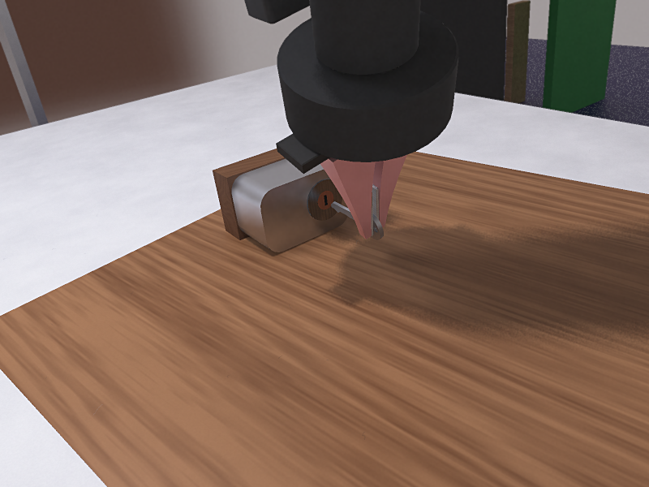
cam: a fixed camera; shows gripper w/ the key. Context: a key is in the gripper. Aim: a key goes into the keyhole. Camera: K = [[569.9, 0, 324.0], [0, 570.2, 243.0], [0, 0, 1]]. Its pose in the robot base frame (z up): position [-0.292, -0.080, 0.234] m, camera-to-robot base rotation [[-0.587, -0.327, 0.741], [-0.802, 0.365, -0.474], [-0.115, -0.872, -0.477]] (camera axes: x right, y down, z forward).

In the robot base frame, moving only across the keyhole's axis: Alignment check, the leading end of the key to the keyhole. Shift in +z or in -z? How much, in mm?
0.8 mm +z
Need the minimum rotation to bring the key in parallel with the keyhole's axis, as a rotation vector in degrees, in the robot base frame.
[0, 0, 2]
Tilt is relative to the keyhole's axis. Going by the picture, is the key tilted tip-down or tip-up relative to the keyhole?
tip-up
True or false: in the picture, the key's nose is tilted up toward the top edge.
True
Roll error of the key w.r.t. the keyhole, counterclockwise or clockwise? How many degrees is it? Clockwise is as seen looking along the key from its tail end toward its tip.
Hard to tell from this view: probably between 9 degrees clockwise and 20 degrees counterclockwise. I'd look again from closer, or from another side.
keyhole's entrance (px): [325, 200]
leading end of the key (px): [332, 205]
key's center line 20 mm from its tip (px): [350, 214]
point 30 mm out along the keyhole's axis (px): [354, 213]
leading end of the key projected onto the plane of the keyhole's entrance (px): [324, 201]
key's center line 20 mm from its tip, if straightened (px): [351, 214]
